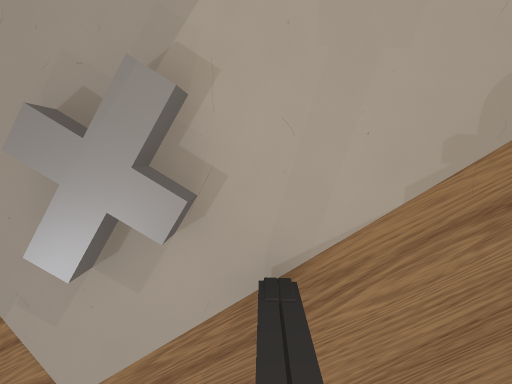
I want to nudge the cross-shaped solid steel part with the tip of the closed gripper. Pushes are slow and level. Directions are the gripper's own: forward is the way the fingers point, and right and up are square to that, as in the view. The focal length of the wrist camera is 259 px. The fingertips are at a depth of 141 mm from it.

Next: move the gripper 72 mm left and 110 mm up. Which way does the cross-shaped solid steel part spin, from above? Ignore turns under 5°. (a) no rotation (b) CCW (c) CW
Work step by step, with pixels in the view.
The push goes from (276, 293) to (137, 77).
In the view, it goes mostly up.
The center of mass is at (107, 174).
The push's line passes right of the center of mass.
Pushing up, right of the center of mass, turns it counterclockwise.
Answer: b
